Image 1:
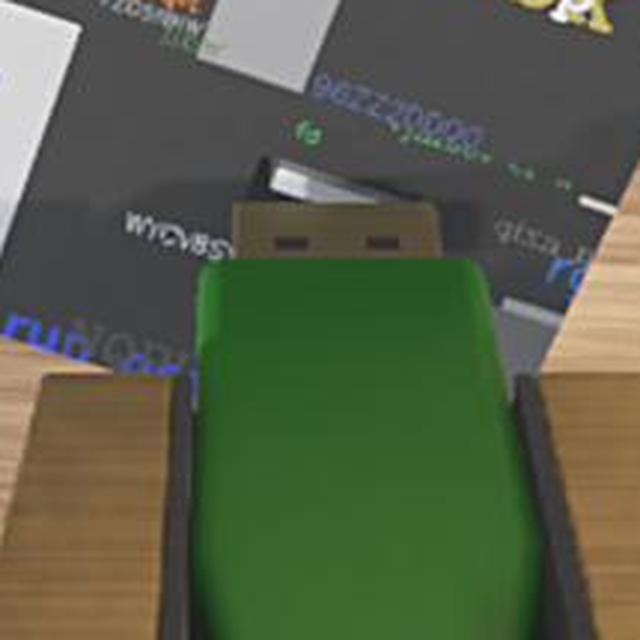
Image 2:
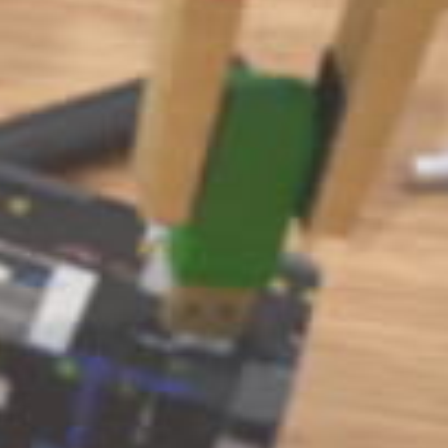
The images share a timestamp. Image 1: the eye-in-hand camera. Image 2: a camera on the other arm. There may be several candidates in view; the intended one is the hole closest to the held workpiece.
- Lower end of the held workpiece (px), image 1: (332,234)
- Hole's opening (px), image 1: (344,220)
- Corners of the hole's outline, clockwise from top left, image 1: (262,153), (454,217), (424,286), (233,223)
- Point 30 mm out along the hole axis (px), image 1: (368,486)
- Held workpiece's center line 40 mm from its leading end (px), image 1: (364,631)
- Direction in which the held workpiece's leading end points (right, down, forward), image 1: [0.00, -0.41, 0.91]
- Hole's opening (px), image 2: (202,336)
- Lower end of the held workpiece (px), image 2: (200,327)
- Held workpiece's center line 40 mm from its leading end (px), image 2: (259,122)
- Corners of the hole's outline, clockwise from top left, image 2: (167,314), (244,339), (238,359), (160,333)
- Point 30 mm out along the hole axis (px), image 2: (245,187)
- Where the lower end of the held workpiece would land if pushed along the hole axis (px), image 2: (197,336)
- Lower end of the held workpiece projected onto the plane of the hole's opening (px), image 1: (331,221)
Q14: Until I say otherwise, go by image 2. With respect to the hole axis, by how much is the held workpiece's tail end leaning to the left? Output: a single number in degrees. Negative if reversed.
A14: 0
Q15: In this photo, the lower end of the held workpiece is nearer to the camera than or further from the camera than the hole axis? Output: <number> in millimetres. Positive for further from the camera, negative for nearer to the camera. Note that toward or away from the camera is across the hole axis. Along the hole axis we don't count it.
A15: -0.3
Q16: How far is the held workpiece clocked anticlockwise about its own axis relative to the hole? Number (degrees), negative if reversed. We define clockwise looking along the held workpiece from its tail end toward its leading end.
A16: 20
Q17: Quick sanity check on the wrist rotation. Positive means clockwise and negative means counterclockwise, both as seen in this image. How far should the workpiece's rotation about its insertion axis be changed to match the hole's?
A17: 20°
